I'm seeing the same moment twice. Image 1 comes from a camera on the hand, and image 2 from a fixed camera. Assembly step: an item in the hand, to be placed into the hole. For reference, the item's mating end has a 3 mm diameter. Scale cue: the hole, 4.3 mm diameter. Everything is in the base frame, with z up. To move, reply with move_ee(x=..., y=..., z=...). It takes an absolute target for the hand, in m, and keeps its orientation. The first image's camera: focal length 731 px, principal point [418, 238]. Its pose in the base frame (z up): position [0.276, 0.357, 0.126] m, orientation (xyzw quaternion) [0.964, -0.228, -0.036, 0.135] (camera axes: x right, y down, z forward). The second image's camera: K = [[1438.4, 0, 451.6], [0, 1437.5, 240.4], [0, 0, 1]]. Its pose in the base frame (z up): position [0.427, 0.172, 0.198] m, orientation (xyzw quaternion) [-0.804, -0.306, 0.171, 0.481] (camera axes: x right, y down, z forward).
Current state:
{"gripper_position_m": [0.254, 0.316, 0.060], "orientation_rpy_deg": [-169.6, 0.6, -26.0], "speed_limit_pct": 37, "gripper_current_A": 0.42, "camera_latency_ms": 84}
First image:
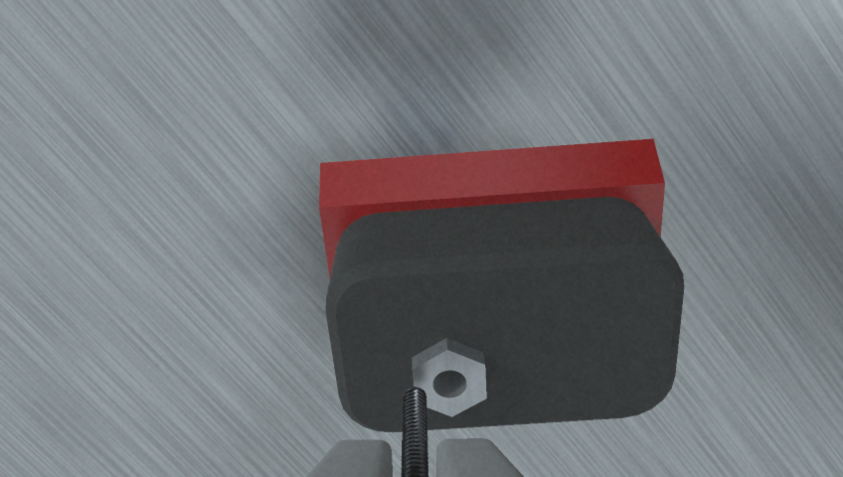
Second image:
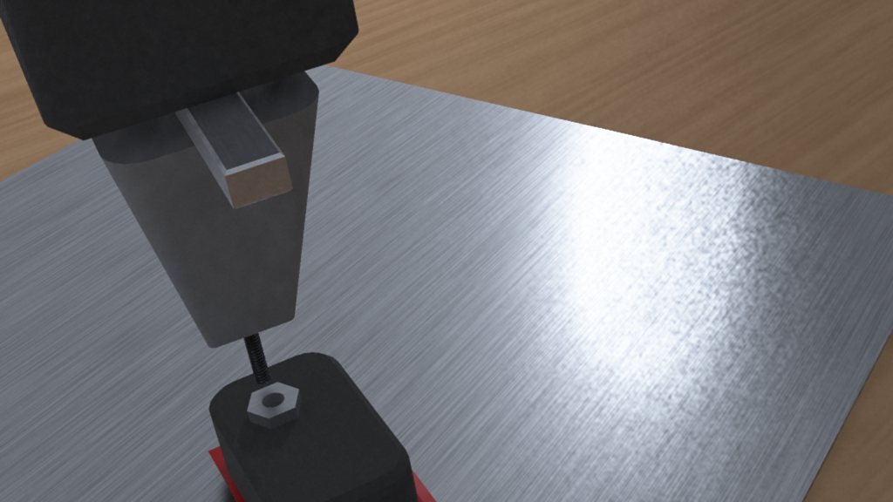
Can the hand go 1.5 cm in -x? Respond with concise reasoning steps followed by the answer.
Now at [0.254, 0.316, 0.060]
Move by [-0.015, 0.000, 0.000]
x: 0.254 - 0.015 = 0.239
y: 0.316 + 0.000 = 0.316
z: 0.060 + 0.000 = 0.060
Final answer: move_ee(x=0.239, y=0.316, z=0.060)
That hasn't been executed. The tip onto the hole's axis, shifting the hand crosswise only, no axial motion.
move_ee(x=0.258, y=0.314, z=0.060)
